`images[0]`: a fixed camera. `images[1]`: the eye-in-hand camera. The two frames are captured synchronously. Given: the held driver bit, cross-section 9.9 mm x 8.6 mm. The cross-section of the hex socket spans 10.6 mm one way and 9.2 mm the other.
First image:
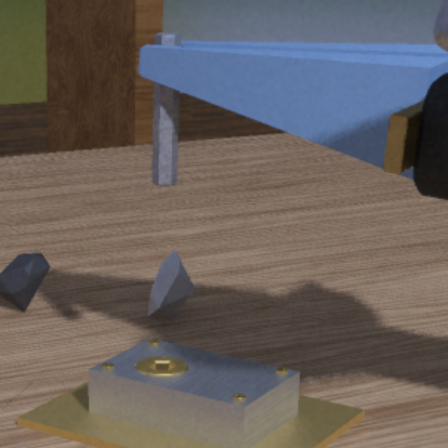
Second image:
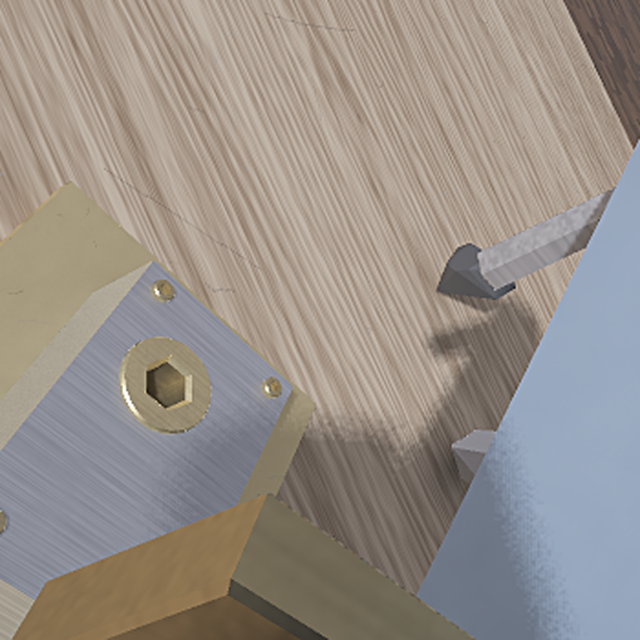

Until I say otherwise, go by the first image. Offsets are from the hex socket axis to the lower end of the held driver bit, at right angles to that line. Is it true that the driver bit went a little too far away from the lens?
Yes
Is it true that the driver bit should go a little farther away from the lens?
No
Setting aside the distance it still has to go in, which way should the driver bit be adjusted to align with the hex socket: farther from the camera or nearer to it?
Nearer
